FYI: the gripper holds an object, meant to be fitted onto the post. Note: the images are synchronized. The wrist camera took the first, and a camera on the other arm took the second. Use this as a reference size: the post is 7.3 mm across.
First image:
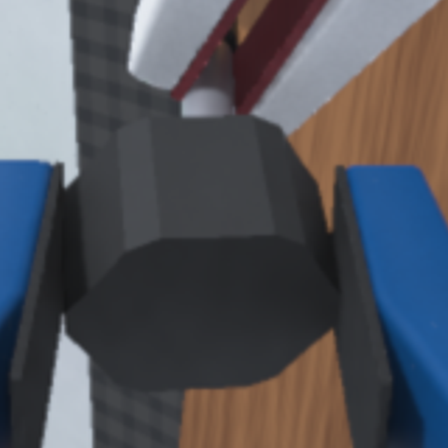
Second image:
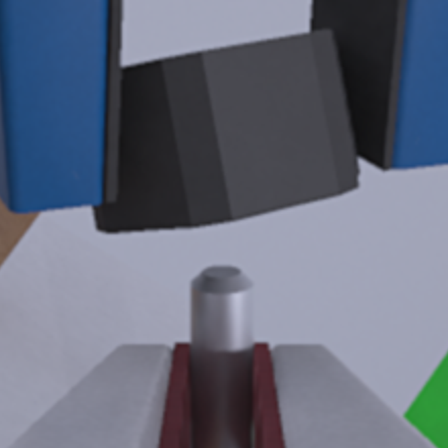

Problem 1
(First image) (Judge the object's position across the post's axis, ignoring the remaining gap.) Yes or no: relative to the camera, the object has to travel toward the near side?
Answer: Yes
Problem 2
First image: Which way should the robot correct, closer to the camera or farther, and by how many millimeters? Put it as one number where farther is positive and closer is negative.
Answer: -1.7 mm
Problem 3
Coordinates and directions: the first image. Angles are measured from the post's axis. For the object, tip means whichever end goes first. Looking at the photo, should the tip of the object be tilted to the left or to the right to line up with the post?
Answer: To the right.
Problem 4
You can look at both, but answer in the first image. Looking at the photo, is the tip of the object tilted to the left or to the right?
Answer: To the left.
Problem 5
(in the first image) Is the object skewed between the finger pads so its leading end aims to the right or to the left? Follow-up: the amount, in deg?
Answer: 6.2 degrees left
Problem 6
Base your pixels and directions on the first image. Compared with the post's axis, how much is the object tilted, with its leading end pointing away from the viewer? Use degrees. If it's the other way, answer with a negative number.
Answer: -11.3
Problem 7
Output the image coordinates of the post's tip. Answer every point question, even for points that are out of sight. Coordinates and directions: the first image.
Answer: (208, 147)
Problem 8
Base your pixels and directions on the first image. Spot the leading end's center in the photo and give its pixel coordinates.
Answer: (190, 195)
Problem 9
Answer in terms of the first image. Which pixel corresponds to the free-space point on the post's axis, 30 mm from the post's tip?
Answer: (210, 321)
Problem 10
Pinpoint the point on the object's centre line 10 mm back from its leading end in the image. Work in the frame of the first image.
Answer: (199, 262)
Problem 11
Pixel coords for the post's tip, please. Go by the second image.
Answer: (221, 271)
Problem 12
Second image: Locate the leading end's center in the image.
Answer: (233, 202)
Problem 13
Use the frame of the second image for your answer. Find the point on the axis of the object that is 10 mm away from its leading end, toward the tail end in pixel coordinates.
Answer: (217, 117)
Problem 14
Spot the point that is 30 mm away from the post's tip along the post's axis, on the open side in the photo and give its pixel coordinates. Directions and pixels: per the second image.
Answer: (221, 9)
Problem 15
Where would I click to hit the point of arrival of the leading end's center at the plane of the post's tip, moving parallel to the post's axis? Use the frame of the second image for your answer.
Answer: (233, 264)
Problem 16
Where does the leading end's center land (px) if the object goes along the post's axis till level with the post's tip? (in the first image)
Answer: (190, 158)
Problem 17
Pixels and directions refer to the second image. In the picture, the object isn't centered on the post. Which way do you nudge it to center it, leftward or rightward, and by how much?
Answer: Leftward, 1.3 mm
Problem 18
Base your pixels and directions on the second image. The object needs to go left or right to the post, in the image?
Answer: Left
